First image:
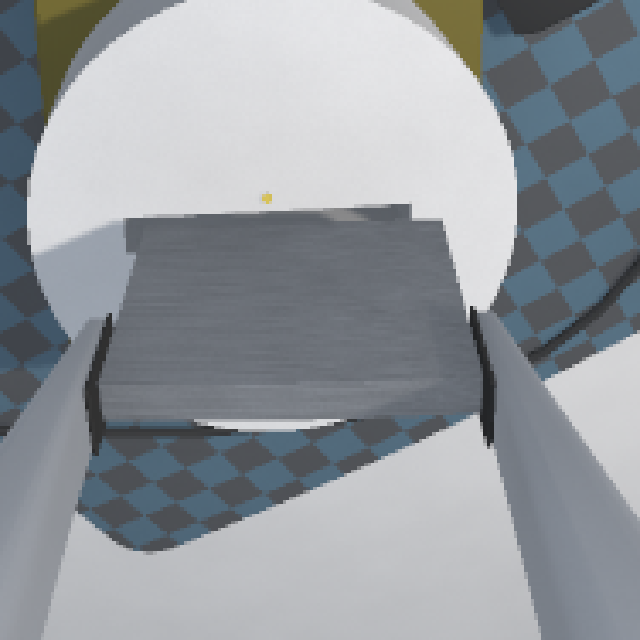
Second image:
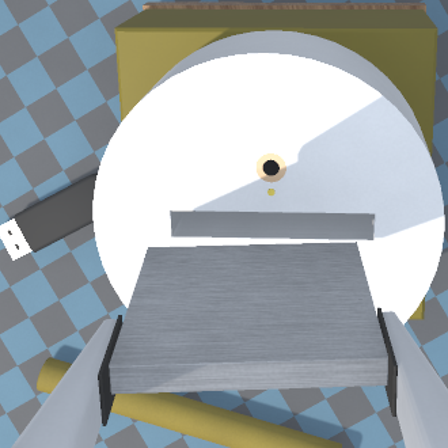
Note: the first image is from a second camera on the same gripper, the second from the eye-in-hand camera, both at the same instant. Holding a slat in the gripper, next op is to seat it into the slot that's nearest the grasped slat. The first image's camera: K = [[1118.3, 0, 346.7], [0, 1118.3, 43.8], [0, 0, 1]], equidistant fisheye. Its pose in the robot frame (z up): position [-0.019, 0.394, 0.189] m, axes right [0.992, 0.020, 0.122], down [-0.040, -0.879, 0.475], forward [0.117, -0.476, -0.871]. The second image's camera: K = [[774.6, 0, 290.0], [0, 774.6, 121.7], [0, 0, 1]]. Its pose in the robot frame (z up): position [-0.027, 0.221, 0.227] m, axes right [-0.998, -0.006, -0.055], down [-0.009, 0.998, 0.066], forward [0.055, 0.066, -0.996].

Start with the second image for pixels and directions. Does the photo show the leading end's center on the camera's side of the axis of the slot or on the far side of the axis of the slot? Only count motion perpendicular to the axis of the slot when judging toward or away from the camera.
far side
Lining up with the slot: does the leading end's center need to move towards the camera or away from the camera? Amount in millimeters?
4.2 mm towards
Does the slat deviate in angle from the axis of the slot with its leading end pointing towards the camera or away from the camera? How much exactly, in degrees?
1° away
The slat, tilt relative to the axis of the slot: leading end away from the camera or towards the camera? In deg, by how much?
1° away
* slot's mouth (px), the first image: (268, 230)
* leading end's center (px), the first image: (293, 237)
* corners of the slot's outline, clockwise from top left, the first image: (123, 218), (411, 204), (410, 239), (126, 254)
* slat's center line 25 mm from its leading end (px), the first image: (292, 305)
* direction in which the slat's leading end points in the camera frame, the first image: [-0.03, -0.28, 0.96]
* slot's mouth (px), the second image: (271, 225)
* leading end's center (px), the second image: (253, 255)
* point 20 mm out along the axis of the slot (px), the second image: (265, 258)
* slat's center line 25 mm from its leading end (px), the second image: (251, 303)
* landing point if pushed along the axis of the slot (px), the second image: (257, 237)
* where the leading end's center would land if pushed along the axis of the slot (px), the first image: (289, 212)
